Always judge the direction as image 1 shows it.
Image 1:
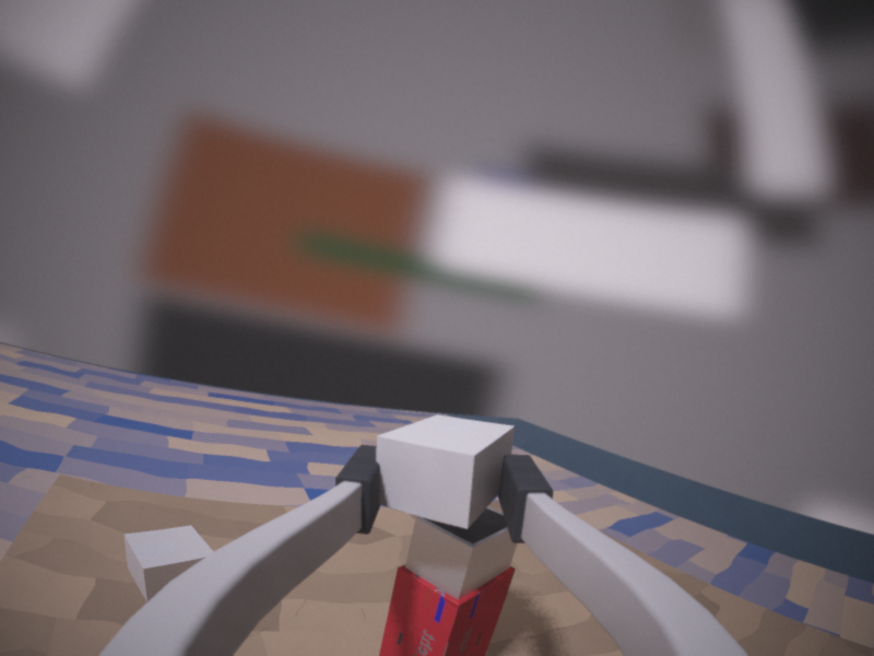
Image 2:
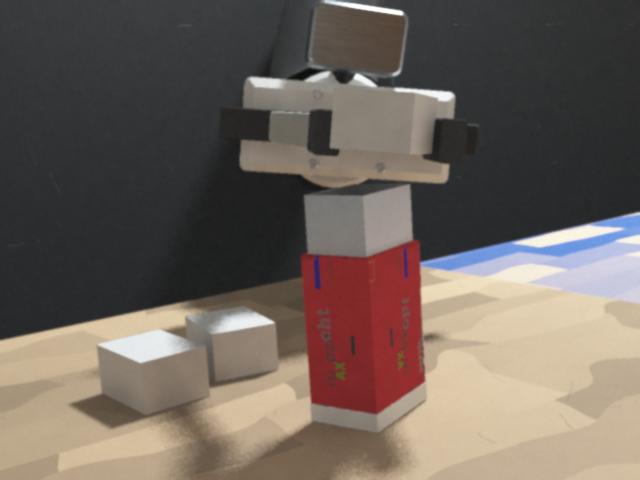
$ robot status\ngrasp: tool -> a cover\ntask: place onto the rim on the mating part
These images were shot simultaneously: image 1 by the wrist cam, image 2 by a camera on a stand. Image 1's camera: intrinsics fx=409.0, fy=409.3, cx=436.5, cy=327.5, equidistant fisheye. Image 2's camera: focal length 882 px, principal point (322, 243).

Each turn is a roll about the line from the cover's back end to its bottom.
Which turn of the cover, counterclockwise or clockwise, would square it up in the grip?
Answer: counterclockwise
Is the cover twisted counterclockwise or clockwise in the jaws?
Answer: clockwise
